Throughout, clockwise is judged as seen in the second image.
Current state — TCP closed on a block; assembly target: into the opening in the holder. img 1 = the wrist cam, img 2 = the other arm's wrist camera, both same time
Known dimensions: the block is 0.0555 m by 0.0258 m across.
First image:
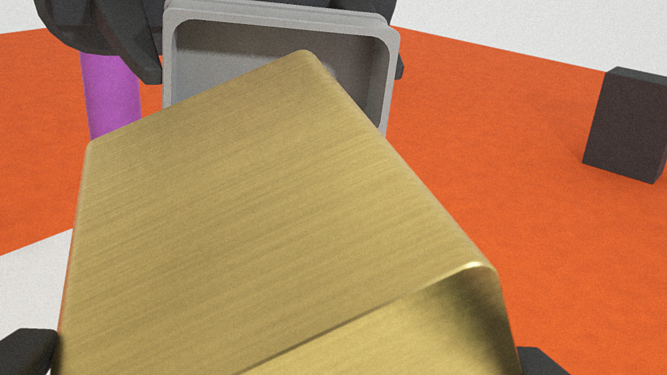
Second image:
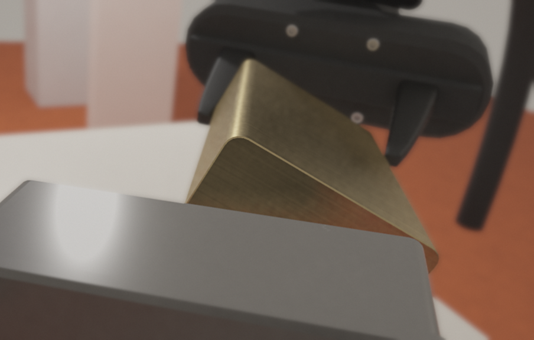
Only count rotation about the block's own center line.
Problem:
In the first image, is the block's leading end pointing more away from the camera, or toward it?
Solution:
away

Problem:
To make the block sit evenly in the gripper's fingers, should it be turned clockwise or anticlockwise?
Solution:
anticlockwise

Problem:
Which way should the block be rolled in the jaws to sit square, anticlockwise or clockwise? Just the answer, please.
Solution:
anticlockwise
